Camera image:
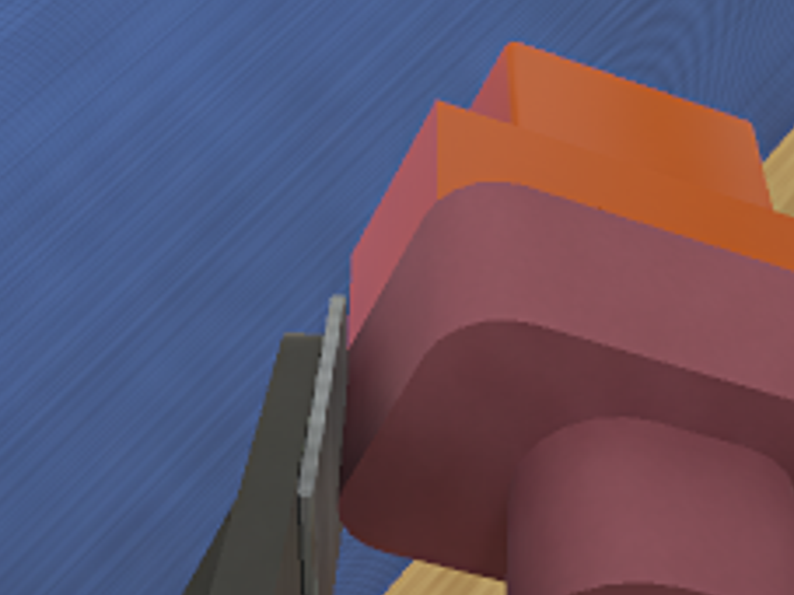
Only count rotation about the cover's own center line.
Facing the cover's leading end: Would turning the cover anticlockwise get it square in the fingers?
No
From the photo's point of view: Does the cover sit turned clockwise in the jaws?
Yes
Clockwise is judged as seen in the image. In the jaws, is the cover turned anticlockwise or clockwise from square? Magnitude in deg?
24° clockwise
